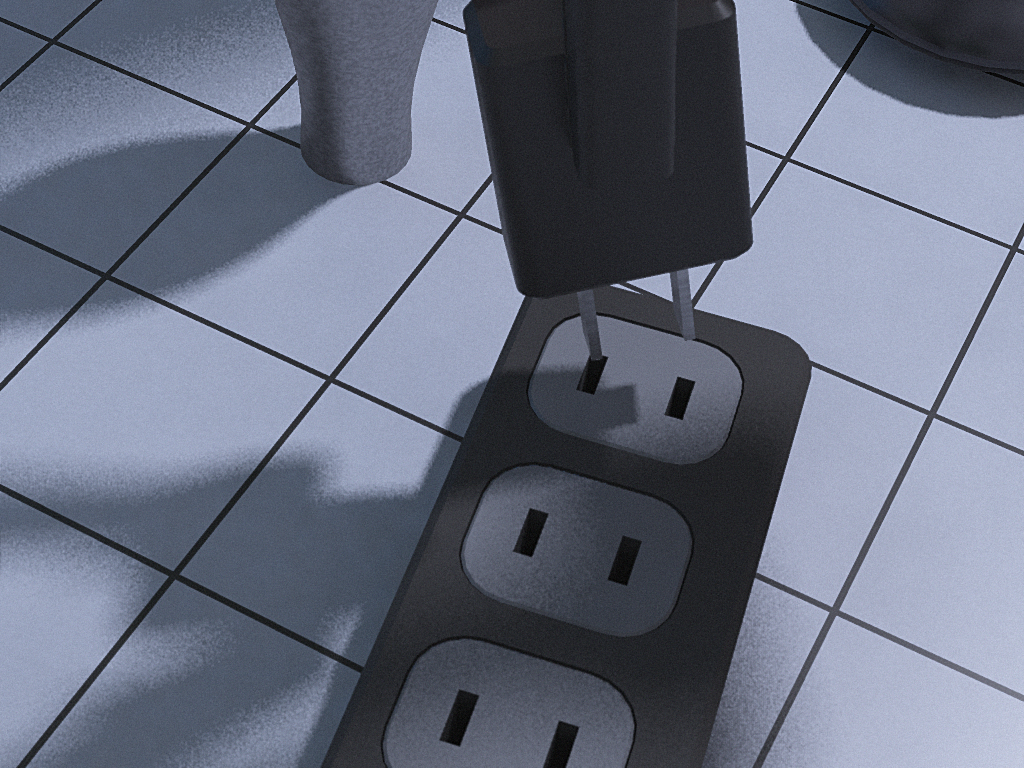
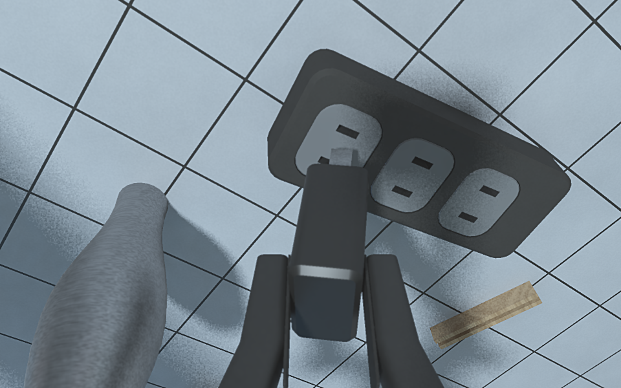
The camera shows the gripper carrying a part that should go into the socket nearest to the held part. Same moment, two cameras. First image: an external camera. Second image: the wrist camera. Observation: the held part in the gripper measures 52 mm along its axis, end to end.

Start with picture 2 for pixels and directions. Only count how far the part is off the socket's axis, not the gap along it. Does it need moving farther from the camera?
No.

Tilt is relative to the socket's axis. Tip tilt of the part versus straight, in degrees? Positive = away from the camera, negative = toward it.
-7°

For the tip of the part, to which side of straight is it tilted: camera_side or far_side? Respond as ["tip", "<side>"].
["tip", "camera_side"]

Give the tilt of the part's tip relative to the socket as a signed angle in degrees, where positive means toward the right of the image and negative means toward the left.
+14°

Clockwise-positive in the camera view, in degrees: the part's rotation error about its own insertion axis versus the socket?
-27°

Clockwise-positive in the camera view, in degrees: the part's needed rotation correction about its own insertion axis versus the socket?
27°
